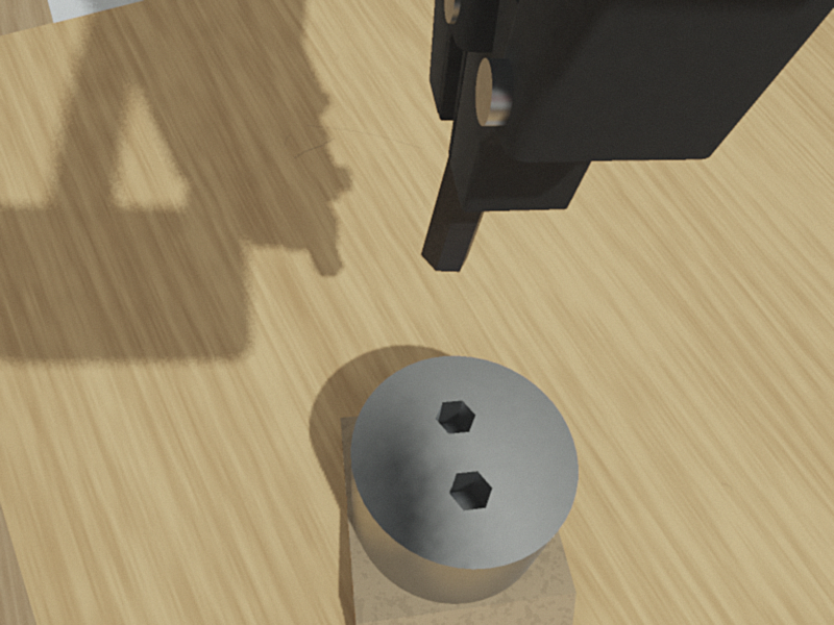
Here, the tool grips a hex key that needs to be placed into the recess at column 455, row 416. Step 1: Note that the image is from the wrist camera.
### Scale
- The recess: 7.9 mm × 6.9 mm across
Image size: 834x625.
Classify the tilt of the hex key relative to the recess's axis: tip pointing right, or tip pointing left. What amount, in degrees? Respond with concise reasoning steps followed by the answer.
Tip at [443, 258]
10 mm back along its center line: [459, 209]
If it were straight, that would be at [452, 208]
The difference has a component of 7.4 px right
At about 7.12 px/mm, that's 7.4 / 7.12 = 1.0 mm
Its back end leans asin(1.0 / 10) = 6° that way, so its tip points left
Final answer: left, 6°
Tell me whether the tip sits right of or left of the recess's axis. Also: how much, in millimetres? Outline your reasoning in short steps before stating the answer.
Tip at [443, 258], recess at [455, 416]
Gap along the axis ≈ 34.8 mm
Pushed straight in, it lands at [423, 379]
Its miss has a component of 39.7 px left
Scale that way ≈ 5.15 px/mm
Offset = 39.7 / 5.15 = 7.7 mm
Final answer: left, 7.7 mm
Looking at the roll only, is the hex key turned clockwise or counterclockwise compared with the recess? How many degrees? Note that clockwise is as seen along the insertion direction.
clockwise, 1°
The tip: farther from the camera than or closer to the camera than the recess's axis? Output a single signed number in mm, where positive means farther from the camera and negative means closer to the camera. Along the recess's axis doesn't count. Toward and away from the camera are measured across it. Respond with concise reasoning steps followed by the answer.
Tip at [443, 258], recess at [455, 416]
Gap along the axis ≈ 34.8 mm
Pushed straight in, it lands at [423, 379]
Its miss has a component of 29.7 px farther from the camera
Scale that way ≈ 4.42 px/mm
Offset = 29.7 / 4.42 = 6.7 mm
Final answer: 6.7
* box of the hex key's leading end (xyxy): [424, 244, 463, 271]
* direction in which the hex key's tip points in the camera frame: [-0.19, 0.61, 0.77]
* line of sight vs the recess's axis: 30°
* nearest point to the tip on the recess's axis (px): [487, 301]
